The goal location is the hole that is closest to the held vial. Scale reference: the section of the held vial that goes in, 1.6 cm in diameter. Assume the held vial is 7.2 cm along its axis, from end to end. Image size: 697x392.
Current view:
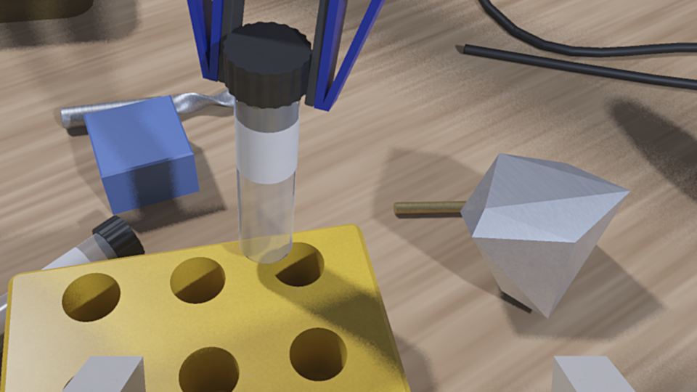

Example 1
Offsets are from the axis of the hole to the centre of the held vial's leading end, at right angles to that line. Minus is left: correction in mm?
9.9 mm

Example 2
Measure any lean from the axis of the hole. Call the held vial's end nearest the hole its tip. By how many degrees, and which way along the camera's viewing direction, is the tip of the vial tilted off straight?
3° toward the camera

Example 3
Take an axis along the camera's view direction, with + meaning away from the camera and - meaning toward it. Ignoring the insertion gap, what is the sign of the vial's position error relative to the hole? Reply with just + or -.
+

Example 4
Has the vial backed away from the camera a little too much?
Yes
